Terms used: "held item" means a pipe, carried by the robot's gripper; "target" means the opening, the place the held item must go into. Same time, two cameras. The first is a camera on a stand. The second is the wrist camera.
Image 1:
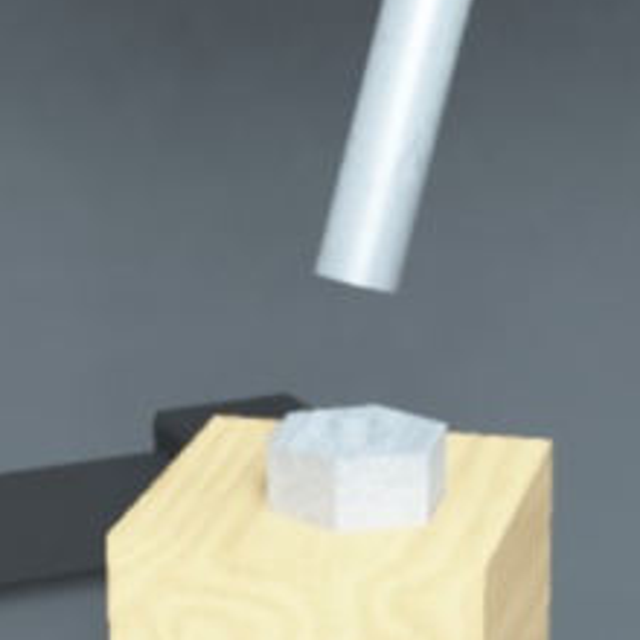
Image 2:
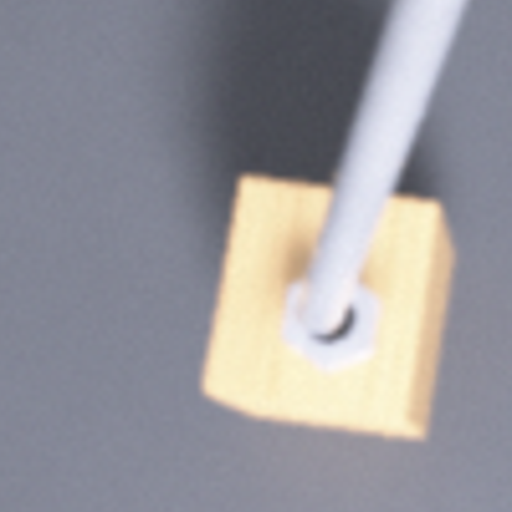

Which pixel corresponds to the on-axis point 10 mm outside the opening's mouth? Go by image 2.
[321, 309]

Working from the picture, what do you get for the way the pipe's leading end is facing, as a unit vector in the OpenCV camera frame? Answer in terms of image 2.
[-0.26, 0.42, 0.87]

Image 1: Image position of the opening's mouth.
[357, 432]

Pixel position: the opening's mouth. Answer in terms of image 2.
[329, 318]

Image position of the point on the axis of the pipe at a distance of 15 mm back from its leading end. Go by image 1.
[399, 109]

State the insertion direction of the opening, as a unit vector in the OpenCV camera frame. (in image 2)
[-0.04, 0.21, 0.98]

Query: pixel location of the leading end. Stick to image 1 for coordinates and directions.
[355, 282]

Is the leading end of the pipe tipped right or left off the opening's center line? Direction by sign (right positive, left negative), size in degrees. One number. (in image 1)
-14

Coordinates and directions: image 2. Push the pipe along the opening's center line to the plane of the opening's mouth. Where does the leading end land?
[329, 323]

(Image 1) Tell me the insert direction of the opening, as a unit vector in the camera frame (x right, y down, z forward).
[0.05, 0.97, 0.25]

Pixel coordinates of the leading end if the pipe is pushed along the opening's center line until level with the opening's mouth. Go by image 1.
[355, 435]

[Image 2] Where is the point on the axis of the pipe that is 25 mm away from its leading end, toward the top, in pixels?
[340, 249]

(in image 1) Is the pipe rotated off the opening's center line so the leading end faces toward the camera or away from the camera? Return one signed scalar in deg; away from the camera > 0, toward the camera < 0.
-12

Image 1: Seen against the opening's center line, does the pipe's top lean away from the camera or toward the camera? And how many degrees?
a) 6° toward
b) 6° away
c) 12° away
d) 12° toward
c

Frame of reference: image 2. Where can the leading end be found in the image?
[318, 312]

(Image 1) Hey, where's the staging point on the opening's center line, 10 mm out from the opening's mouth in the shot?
[356, 320]

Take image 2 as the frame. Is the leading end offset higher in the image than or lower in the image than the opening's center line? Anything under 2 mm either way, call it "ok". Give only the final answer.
ok
